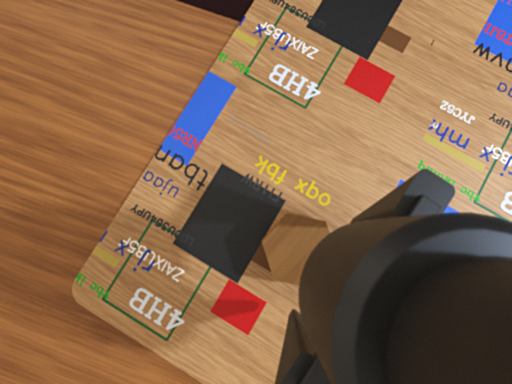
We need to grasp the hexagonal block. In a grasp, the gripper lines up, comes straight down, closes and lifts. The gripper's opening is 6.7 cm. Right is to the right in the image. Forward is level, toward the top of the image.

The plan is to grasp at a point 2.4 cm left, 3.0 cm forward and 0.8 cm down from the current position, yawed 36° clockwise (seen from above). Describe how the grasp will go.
It slips out as the fingers close.
